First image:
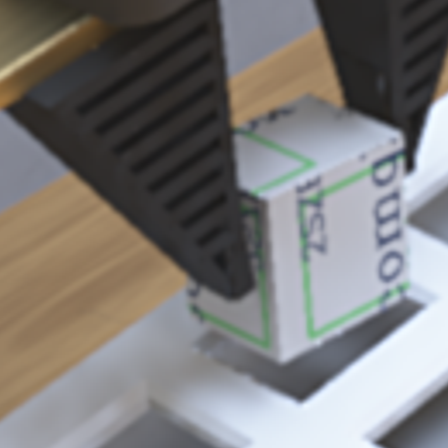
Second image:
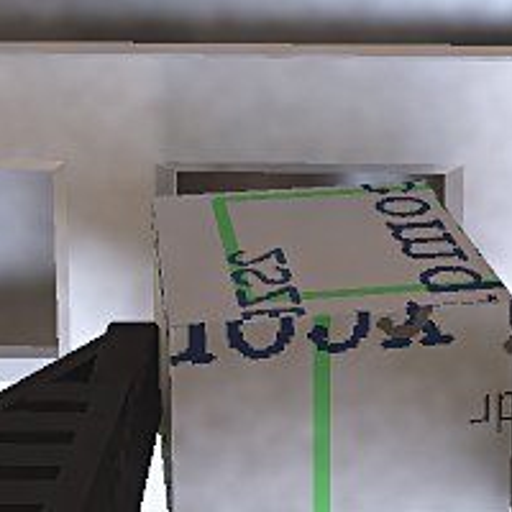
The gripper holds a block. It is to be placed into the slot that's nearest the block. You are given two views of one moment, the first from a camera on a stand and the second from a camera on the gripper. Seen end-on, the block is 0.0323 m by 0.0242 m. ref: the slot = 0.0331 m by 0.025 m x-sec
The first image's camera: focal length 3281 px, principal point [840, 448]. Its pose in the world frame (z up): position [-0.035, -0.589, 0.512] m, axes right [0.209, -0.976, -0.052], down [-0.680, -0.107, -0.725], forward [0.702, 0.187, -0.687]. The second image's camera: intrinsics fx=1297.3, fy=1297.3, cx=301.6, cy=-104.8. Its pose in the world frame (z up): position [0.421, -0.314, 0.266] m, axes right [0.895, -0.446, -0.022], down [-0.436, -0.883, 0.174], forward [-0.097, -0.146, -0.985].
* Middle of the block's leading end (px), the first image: [301, 306]
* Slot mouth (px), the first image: [316, 321]
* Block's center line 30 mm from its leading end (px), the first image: [289, 161]
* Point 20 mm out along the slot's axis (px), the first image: [298, 237]
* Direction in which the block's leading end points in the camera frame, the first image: [-0.02, 0.84, 0.55]
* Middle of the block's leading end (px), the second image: [291, 287]
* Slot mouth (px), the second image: [308, 276]
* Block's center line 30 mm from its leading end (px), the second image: [339, 417]
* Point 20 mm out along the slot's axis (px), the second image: [305, 362]
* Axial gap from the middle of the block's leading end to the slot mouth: 4.6 mm
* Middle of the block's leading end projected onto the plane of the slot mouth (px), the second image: [292, 269]
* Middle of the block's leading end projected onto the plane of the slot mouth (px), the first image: [305, 325]

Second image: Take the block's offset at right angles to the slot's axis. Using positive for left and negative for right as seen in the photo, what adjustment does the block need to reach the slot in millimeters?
-2.0 mm

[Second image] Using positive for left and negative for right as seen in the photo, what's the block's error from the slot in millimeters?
+2.0 mm

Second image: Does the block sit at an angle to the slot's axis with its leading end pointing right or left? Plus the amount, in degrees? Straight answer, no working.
Left, 10°

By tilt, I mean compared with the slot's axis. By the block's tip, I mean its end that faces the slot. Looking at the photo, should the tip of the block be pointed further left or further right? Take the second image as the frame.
It should be pointed further right.

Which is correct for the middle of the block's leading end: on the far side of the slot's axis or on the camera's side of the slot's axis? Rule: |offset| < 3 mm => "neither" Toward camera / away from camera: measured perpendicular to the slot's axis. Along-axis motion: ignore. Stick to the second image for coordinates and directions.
neither

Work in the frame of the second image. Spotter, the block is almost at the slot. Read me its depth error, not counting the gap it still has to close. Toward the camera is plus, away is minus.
+0.8 mm

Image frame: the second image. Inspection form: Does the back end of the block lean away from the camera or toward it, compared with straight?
The back end leans 4° toward the camera.

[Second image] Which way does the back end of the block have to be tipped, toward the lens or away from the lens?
Away from the lens

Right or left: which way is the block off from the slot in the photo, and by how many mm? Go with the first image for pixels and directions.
Left, 2.1 mm

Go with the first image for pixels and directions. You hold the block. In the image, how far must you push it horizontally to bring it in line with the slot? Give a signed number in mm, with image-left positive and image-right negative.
-2.1 mm

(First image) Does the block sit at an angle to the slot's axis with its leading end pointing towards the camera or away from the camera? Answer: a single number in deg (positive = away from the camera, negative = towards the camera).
-9

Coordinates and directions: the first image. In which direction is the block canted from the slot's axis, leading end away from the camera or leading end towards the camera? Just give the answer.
Towards
